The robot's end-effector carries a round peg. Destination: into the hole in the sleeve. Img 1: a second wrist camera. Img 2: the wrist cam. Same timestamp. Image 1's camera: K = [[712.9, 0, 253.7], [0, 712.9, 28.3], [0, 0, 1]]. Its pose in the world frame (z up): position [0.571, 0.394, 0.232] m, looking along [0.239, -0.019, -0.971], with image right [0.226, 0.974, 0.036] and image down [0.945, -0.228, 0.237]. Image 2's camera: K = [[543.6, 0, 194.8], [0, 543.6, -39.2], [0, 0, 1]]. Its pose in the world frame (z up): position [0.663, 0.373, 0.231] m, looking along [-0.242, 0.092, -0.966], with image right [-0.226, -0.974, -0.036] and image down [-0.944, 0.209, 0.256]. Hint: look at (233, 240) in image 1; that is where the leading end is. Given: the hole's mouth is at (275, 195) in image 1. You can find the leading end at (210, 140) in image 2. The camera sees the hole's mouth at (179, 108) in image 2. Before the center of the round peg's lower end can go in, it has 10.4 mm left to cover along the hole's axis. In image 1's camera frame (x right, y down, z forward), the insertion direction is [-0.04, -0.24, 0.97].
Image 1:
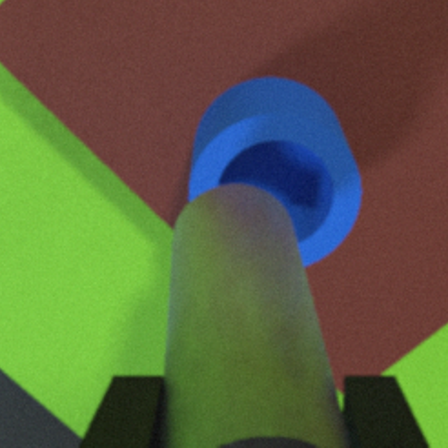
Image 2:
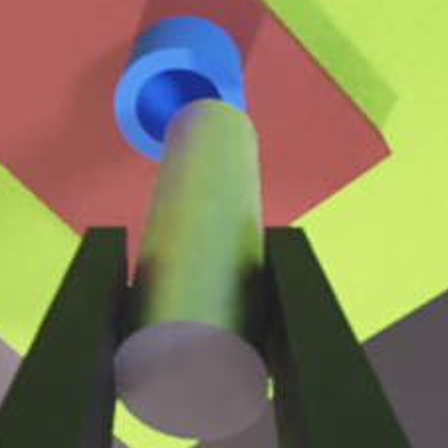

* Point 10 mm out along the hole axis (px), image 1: (280, 233)
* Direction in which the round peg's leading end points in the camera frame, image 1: [-0.08, -0.22, 0.97]
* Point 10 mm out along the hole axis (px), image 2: (175, 141)
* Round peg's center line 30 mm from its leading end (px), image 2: (196, 306)
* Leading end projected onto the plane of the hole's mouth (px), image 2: (211, 106)
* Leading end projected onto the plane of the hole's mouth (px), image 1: (233, 199)
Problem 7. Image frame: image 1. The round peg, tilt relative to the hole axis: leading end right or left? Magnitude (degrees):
Left, 2 deg
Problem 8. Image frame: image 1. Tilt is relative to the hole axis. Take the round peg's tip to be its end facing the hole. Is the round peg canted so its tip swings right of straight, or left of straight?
Left
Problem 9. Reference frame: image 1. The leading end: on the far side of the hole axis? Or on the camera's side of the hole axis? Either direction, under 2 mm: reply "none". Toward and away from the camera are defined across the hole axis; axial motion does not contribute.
none
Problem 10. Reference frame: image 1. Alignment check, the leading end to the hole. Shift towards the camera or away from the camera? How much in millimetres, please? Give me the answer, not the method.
Towards, 0.1 mm
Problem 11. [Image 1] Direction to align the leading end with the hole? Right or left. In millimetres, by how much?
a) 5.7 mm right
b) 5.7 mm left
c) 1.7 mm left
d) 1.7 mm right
a
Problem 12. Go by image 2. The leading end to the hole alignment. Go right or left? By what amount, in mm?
Left, 5.6 mm
